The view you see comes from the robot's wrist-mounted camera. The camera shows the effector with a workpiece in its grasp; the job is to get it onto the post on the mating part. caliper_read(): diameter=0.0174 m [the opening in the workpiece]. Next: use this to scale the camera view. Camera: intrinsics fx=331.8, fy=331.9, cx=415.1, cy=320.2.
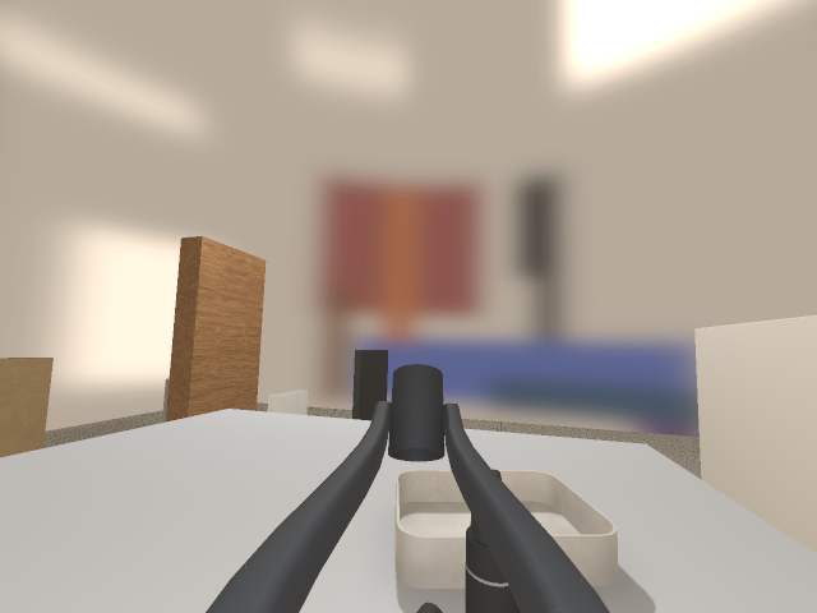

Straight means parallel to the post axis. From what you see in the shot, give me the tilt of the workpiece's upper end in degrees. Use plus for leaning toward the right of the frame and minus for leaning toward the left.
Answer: -3°

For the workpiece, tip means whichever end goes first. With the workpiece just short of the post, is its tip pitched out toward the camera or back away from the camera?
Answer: Out toward the camera

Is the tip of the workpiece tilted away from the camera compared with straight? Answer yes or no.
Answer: no

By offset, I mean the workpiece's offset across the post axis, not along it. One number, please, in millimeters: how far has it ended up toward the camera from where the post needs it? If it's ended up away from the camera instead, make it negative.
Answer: +4.0 mm

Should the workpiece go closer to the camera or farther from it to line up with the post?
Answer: Farther

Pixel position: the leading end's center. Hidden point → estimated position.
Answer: (416,455)

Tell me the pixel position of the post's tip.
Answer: (493,471)

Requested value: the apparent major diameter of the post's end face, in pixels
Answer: 14

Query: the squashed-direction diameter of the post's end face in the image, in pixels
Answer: 5

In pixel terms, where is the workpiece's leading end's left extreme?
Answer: (388,455)

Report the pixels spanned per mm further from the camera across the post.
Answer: 1.1

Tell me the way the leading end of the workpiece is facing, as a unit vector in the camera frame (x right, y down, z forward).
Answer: [-0.02, 0.83, -0.56]

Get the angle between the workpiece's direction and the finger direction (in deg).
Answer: 138

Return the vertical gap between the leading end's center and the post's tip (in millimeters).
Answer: 5.0

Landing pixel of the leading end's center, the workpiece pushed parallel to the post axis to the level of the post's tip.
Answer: (416,470)
